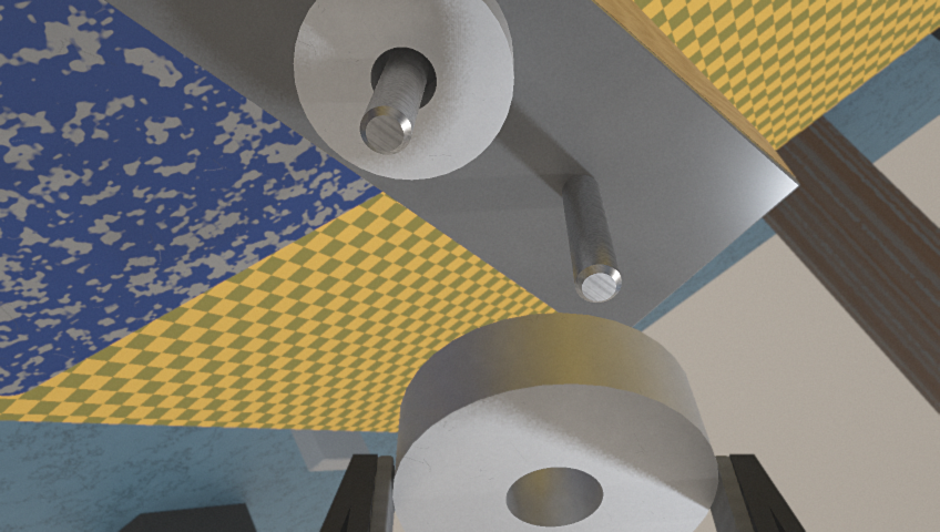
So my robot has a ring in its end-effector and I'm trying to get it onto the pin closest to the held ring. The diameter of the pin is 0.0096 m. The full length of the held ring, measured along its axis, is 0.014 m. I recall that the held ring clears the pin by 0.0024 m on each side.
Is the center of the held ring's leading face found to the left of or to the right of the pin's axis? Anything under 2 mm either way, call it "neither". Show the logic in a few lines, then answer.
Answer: Leading end at [545, 423], pin at [598, 287]
Gap along the axis ≈ 37.3 mm
Pushed straight on, it lands at [536, 291]
Its miss has a component of 62.2 px left
Scale that way ≈ 4.92 px/mm
Offset = 62.2 / 4.92 = 12.6 mm
Answer: left
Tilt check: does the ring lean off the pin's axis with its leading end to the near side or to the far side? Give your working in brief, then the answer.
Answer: If it were straight, the ring would be seen about 45° from end-on
It's seen about 49° from end-on
Its rear end leans 49 - 45 = 4° to the far side, so its leading end points to the near side
Answer: near side
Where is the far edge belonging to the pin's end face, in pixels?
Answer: [600, 301]
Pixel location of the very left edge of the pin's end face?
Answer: [581, 289]
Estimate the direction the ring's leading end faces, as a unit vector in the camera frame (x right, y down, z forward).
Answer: [-0.01, -0.59, 0.80]
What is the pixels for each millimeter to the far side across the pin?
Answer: 4.0
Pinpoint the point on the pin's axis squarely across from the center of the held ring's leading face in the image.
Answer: [623, 418]
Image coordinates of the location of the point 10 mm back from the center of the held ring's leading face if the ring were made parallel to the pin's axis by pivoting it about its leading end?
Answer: [548, 470]
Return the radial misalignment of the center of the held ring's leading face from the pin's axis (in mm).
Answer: 12.7 mm
